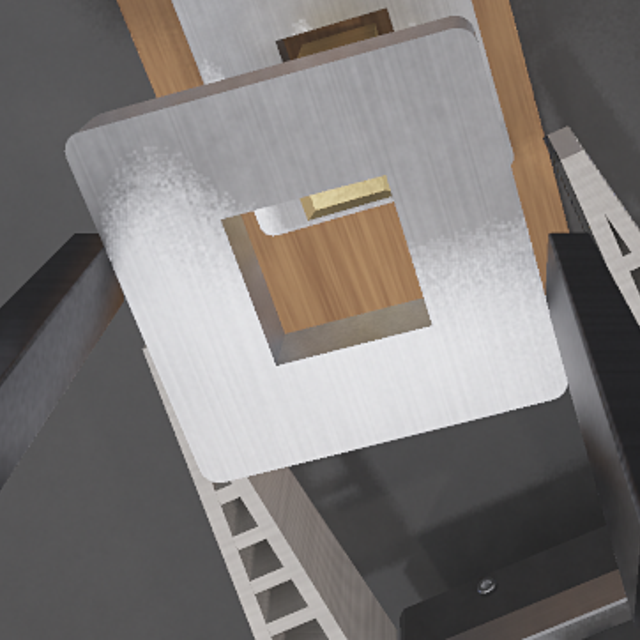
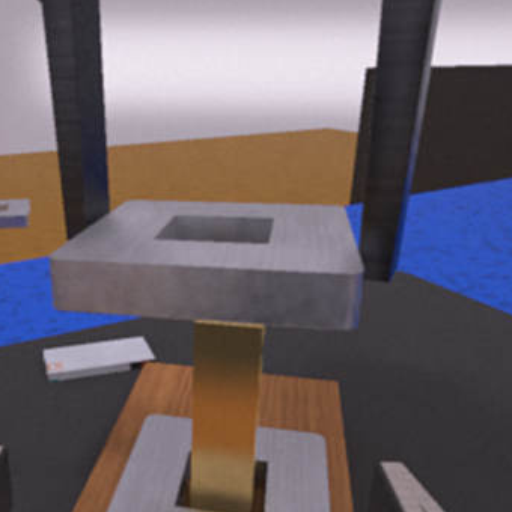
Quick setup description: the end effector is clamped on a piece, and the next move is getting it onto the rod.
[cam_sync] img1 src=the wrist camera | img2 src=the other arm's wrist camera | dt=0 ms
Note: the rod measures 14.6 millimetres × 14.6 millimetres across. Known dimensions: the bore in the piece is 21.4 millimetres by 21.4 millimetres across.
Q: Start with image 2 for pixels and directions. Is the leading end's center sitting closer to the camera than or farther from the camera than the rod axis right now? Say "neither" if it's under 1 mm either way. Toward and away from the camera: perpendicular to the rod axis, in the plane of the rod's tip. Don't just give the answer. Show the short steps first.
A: Image 2: leading end at [216, 273], rod at [232, 302]
Image 1: leading end at [334, 246], rod at [339, 166]
Let g be the gap along the axis, d the offset away from image 2's camera, and s the offset to the right in image 2
s ≈ -3.5 mm
In image 2 it looks 5.9 mm out along the axis: 0.92 g + 0.4 d + 0.01 s = 5.9
In image 1 it looks 10.8 mm out along the axis: 0.33 g - 0.82 d - 0.47 s = 10.8
Solving: g = 9.6 mm, d = -7.3 mm
Final answer: Closer
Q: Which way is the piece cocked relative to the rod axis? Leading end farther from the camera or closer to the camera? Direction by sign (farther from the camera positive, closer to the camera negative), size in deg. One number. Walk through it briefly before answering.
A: Leading end at [216, 273]
10 mm back along its center line: [217, 225]
If it were straight, that would be at [218, 225]
The difference has a component of 0.6 px farther from the camera
At about 1.39 px/mm, that's 0.6 / 1.39 = 0.4 mm
Its back end leans asin(0.4 / 10) = 2° that way, so its leading end points closer to the camera
Final answer: -2
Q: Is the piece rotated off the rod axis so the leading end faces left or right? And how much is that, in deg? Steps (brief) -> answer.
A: Leading end at [216, 273]
10 mm back along its center line: [217, 225]
If it were straight, that would be at [218, 225]
The difference has a component of 1.1 px left
At about 5.05 px/mm, that's 1.1 / 5.05 = 0.2 mm
Its back end leans asin(0.2 / 10) = 1° that way, so its leading end points right
Final answer: 1 degree right
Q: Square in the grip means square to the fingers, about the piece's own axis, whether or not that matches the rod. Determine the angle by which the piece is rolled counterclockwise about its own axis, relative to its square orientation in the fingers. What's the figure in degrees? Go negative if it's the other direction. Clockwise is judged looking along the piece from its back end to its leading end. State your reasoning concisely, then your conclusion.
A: Across its leading end, its midline runs from [96, 266] to [348, 279]
Square in the fingers, that would run from [110, 257] to [345, 291]
So it's rolled about 16° counterclockwise
Final answer: 16
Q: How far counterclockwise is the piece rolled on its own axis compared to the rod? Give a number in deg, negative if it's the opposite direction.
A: -1
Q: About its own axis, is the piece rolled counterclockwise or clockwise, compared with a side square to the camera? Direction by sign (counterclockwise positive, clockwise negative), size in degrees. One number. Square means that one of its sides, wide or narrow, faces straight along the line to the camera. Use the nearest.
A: -8
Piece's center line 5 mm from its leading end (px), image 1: [331, 260]
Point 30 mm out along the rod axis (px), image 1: [329, 253]
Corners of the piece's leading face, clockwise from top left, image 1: [82, 118], [469, 10], [562, 361], [219, 448]
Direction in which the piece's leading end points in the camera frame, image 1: [-0.03, -0.35, 0.94]
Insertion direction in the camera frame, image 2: [0.00, 0.93, 0.37]
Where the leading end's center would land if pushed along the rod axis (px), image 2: [215, 315]
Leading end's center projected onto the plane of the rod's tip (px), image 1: [337, 219]
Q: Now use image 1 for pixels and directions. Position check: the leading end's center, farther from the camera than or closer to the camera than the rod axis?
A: Farther
